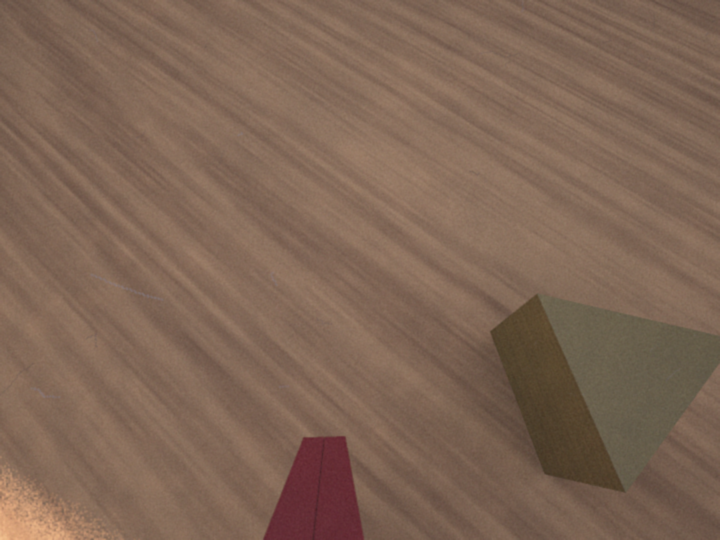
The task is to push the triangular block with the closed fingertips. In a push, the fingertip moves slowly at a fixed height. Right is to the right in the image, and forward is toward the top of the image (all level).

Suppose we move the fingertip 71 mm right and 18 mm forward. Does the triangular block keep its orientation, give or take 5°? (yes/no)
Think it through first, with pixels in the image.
The push goes from (326, 452) to (582, 382).
In the image, it goes mostly right.
The center of mass is at (586, 379). Projected to the push's height, it's at (607, 374).
The push's line passes through the center of mass.
Pushing right, through the center of mass, slides it with almost no turn.
Answer: yes
